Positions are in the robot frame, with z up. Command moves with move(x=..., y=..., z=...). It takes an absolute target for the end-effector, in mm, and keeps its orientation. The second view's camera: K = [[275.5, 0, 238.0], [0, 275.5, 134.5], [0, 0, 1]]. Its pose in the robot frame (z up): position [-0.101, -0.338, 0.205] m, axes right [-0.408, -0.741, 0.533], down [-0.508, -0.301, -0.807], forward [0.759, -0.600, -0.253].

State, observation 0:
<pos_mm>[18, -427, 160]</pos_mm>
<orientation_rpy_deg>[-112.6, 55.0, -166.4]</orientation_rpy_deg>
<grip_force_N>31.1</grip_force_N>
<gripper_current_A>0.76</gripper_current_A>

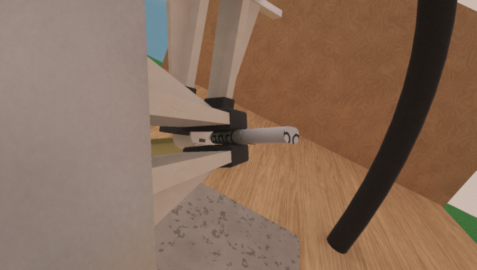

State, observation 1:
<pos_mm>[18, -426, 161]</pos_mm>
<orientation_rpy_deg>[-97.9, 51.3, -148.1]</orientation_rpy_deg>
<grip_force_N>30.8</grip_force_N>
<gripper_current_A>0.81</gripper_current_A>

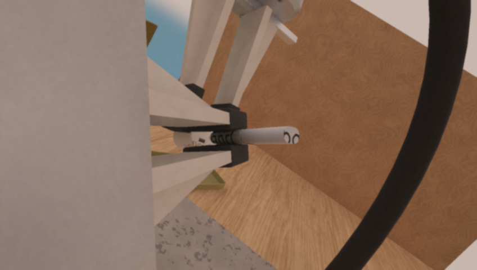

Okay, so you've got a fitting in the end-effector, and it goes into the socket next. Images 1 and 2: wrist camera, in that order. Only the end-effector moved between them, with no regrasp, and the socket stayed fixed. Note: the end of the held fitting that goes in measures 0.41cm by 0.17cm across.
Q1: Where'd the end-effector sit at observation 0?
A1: [18, -427, 160]
